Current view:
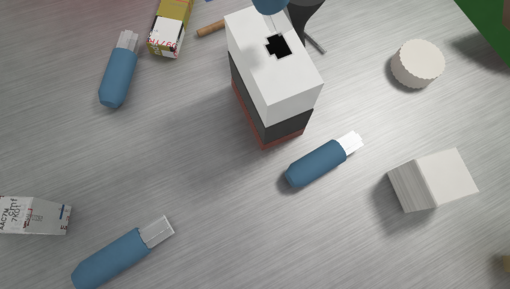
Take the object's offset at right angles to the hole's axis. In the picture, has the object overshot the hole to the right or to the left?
It has overshot to the left.
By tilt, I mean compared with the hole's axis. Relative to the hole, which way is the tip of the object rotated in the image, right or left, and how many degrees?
Right, 17 degrees
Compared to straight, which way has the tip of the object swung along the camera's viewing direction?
Away from the camera
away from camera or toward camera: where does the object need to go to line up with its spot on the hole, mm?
toward camera, 1.4 mm
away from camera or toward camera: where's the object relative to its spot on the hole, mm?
away from camera, 1.4 mm
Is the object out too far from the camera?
Yes
